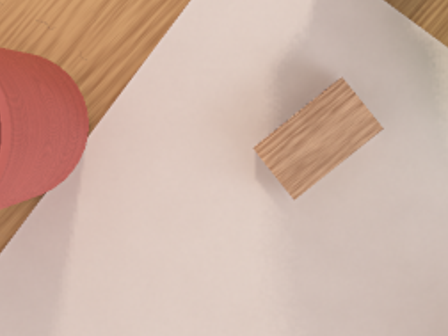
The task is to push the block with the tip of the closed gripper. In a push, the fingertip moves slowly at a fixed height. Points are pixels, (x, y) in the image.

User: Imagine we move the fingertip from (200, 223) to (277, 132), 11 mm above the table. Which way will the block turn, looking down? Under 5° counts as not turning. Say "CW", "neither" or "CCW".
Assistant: CW
